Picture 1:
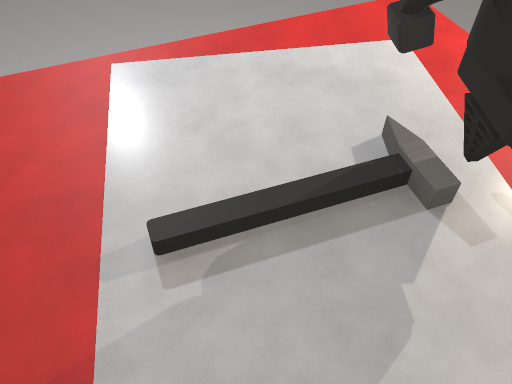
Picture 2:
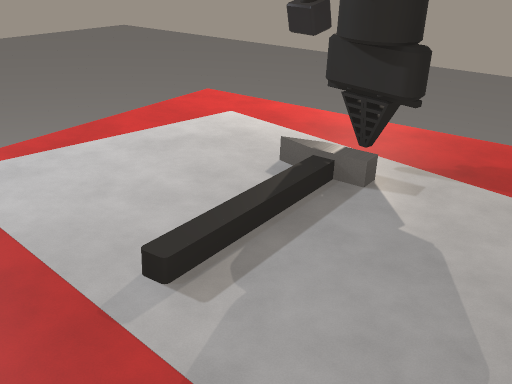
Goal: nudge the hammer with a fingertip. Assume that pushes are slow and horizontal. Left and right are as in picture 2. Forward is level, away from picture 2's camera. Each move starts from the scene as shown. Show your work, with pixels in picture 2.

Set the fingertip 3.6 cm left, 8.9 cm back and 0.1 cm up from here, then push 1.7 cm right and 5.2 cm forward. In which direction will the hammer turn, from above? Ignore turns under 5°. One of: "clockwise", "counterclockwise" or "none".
Center of mass: [323, 166]
Path: [341, 178] to [351, 157]
Looking along the push, its line passes 2.2 cm right of the center of mass.
Pushing on the right turns it counterclockwise.
Answer: counterclockwise

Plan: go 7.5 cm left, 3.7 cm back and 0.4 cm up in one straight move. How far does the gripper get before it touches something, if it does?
Path of the gripper's tip: [365, 145] to [289, 151]
Height above the table: 1.9 cm to 2.3 cm
After 2.8 cm, a finger hits the hammer at [342, 146].
Answer: About 2.8 cm

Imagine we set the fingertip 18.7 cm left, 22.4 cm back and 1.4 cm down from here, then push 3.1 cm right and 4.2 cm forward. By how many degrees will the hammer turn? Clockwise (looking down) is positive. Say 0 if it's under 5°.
Center of mass: [323, 166]
Path: [114, 277] to [176, 245]
Looking along the push, its line passes 0.6 cm left of the center of mass.
The fingertip meets that side 42° from head-on, so it slides along it, and the force ends up near the center of mass.
Answer: 0

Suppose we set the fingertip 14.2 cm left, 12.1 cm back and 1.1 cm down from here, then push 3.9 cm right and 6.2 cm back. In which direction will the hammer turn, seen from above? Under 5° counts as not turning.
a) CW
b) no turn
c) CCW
Center of mass: [323, 166]
Path: [205, 203] to [258, 244]
Looking along the push, its line passes 12.6 cm right of the center of mass.
Pushing on the right turns it counterclockwise.
Answer: c

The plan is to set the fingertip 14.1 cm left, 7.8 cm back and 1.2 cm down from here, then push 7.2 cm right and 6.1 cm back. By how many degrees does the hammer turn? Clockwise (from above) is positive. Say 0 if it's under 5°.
Center of mass: [323, 166]
Path: [211, 183] to [303, 218]
Looking along the push, its line passes 9.2 cm right of the center of mass.
Pushing on the right turns it counterclockwise.
Answer: -29

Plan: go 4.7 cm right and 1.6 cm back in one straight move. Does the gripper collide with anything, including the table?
Path of the gripper's tip: [365, 145] to [418, 153]
Height above the table: 1.9 cm to 1.9 cm
Nothing is in the way.
Answer: No

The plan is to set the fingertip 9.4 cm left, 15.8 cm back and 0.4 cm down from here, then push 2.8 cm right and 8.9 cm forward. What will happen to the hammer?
Center of mass: [323, 166]
Path: [271, 218] to [302, 173]
Looking along the push, its line passes 1.2 cm left of the center of mass.
Pushing on the left turns it clockwise.
Answer: It slides, and turns clockwise by about 15° (seen from above).

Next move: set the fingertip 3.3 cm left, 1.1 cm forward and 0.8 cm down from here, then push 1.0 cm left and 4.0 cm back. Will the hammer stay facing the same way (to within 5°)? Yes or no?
Center of mass: [323, 166]
Path: [328, 149] to [323, 162]
Looking along the push, its line passes 0.1 cm right of the center of mass.
That leaves almost no lever to turn it.
Answer: Yes
